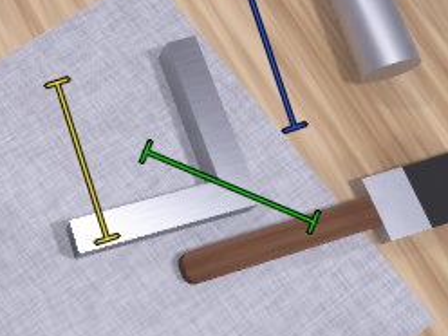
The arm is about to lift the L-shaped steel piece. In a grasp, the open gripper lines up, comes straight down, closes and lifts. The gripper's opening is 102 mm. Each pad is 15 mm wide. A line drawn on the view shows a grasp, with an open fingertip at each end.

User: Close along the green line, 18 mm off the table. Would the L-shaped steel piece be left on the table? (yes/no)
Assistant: no
